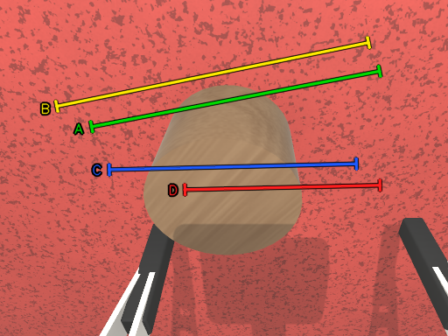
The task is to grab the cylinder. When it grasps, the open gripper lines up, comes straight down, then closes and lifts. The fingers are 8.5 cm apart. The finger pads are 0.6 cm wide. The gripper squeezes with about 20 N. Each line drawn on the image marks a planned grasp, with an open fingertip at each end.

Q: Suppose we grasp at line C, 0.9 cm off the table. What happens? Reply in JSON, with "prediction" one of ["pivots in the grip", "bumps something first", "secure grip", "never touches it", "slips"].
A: {"prediction": "secure grip"}
